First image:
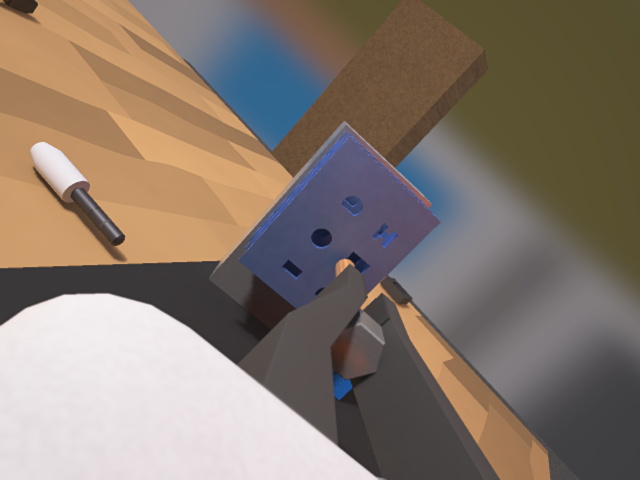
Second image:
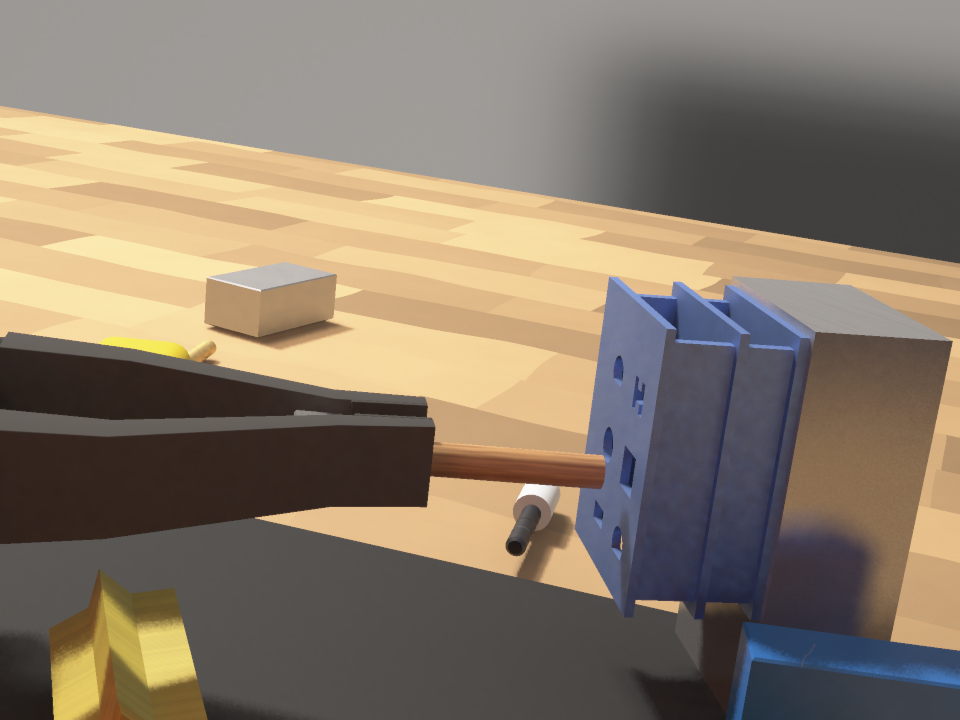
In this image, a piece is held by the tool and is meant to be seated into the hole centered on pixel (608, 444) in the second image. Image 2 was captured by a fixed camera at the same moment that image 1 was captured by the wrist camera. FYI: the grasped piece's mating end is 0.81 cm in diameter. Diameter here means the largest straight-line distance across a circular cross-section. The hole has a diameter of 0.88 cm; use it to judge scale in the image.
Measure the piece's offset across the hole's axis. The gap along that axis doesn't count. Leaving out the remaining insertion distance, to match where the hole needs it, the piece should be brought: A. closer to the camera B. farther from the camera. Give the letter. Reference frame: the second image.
B
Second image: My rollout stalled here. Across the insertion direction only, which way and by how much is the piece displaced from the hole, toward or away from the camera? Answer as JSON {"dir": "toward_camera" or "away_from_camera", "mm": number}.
{"dir": "toward_camera", "mm": 13}
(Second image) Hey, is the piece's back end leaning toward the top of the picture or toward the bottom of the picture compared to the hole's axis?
Up
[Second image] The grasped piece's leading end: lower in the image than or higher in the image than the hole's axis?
Lower
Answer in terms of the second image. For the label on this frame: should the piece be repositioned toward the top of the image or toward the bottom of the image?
Top
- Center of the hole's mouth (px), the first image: (321, 238)
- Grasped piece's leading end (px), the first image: (344, 268)
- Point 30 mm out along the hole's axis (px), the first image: (320, 262)
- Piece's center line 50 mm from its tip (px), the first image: (349, 317)
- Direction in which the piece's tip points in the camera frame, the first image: [0.02, -0.26, 0.97]
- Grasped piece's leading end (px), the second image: (600, 472)
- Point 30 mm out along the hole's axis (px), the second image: (489, 438)
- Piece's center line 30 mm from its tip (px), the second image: (476, 462)
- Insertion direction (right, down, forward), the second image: [0.98, 0.06, 0.17]
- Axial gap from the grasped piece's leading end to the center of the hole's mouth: 5 mm
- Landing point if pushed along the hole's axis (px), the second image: (622, 473)
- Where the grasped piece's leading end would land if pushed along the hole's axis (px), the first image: (344, 264)
